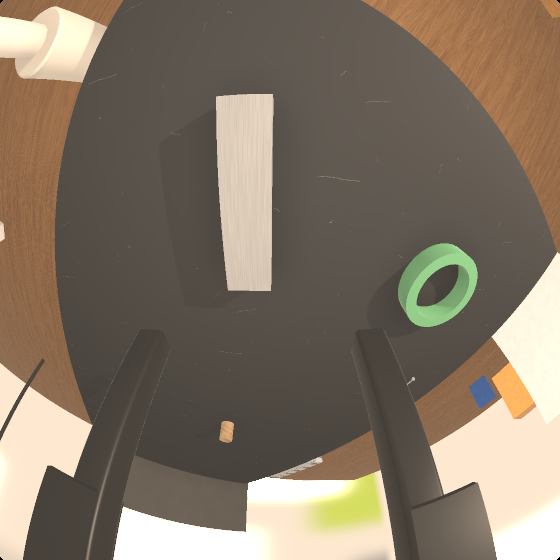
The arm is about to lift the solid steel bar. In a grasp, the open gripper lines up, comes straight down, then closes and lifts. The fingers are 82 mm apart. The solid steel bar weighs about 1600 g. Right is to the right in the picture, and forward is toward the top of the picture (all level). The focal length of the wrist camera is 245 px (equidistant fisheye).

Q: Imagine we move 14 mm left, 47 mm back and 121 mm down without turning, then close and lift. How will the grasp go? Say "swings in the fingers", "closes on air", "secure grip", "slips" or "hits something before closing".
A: swings in the fingers

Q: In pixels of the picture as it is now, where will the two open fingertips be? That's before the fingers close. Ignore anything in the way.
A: (211, 282) and (297, 281)

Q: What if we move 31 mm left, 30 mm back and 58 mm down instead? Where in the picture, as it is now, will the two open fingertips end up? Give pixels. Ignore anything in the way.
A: (167, 309) and (279, 310)

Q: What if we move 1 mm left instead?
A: (165, 341) and (350, 341)

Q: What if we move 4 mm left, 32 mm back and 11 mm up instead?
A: (173, 396) and (335, 399)

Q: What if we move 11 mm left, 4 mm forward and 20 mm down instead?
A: (159, 305) and (322, 305)

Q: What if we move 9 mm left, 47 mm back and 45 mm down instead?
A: (195, 340) and (312, 341)

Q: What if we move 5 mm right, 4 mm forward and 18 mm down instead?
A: (185, 309) and (354, 307)

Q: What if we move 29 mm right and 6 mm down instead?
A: (230, 334) and (405, 327)

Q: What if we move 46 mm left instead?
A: (94, 333) and (245, 343)
